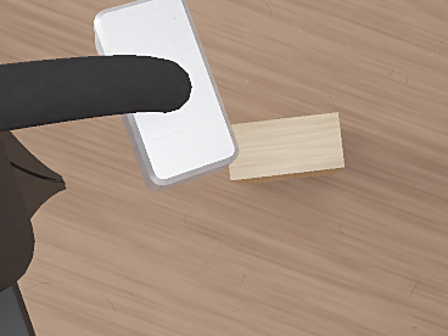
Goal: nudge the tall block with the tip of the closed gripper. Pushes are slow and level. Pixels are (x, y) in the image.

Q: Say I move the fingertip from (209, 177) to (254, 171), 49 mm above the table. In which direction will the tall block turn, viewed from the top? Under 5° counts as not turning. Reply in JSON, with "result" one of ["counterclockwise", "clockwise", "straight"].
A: {"result": "counterclockwise"}
